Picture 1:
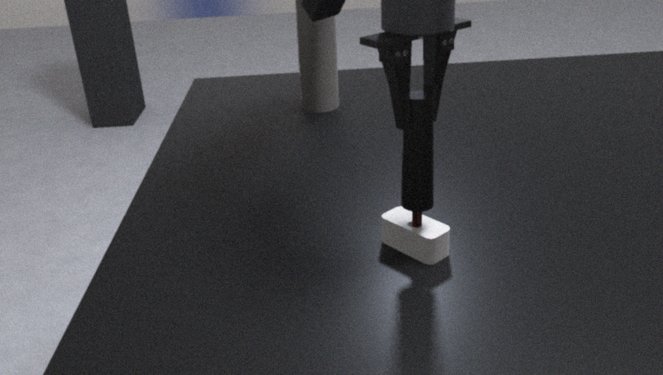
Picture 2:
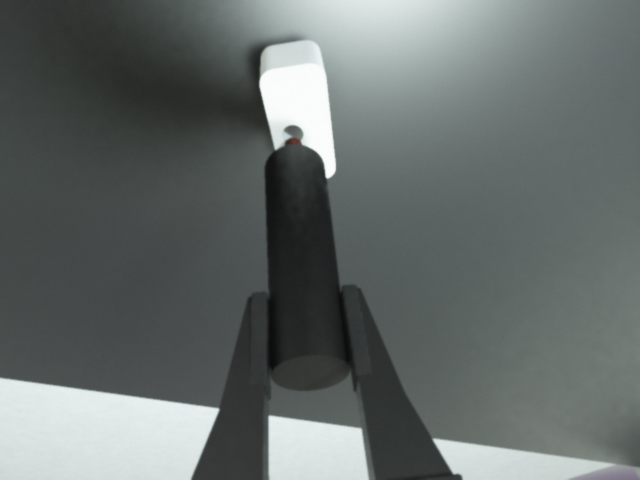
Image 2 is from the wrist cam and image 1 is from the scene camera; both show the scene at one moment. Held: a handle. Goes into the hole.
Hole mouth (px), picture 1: [413, 224]
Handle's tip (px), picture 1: [416, 225]
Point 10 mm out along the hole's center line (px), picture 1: [413, 215]
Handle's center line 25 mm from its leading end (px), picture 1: [417, 202]
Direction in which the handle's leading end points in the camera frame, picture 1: [0.05, 0.90, 0.44]
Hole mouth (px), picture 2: [293, 134]
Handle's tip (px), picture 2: [293, 144]
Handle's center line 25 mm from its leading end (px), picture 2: [295, 172]
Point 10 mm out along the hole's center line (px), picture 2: [293, 145]
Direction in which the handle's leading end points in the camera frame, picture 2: [-0.09, -0.73, 0.68]
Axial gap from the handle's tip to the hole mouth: 1 mm
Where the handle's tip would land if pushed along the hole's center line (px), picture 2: [293, 143]
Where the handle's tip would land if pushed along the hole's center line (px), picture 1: [416, 226]

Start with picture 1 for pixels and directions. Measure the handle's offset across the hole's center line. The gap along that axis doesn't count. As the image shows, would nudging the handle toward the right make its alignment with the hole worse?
Yes

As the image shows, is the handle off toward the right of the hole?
Yes

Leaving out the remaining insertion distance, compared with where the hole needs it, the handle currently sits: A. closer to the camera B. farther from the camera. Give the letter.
A
